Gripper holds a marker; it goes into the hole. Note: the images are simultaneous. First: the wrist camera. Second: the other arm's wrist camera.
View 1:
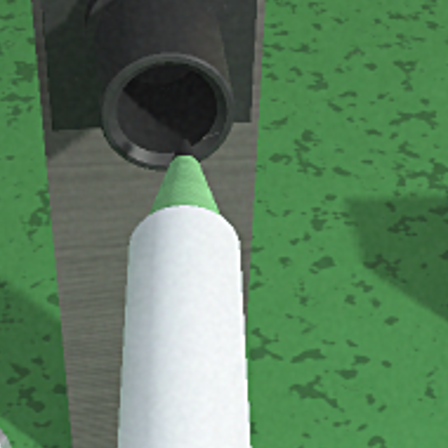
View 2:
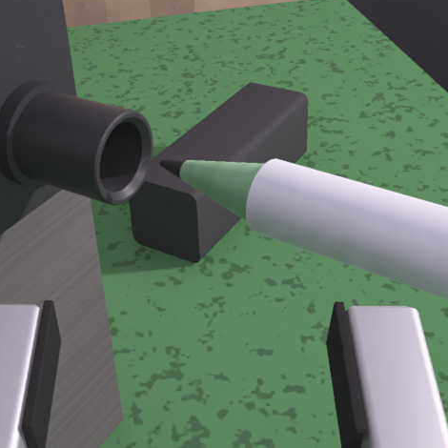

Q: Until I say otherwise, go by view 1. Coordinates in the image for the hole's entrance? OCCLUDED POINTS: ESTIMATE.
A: [167, 115]
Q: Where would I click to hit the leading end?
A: [184, 143]
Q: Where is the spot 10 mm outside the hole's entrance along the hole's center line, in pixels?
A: [171, 149]
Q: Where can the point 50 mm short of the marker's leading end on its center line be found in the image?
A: [184, 353]
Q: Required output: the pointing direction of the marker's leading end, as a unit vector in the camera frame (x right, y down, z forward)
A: [0.01, -0.69, 0.72]
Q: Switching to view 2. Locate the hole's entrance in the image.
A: [126, 158]
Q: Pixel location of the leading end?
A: [161, 162]
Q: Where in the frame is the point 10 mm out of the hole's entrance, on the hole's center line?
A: [161, 168]
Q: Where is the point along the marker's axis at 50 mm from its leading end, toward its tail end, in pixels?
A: [362, 226]
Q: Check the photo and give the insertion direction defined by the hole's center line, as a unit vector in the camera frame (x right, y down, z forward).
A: [-0.84, -0.25, 0.49]
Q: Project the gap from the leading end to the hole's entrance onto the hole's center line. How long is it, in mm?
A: 9 mm
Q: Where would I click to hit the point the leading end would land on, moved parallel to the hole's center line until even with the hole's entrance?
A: [131, 154]
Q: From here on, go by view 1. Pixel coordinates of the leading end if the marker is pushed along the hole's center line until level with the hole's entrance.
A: [180, 114]
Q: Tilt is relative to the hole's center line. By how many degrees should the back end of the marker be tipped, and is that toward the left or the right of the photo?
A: 4°, toward the right.
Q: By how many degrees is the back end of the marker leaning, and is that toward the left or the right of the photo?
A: 4°, toward the left.
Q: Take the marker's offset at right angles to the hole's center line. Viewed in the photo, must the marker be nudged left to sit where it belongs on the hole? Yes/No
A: Yes
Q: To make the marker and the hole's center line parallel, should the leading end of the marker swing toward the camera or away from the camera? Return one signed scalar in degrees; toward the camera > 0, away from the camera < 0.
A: 2
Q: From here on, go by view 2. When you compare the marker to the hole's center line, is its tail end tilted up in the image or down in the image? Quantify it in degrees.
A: Down, 2°
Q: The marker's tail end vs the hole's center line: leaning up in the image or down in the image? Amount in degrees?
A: Down, 2°
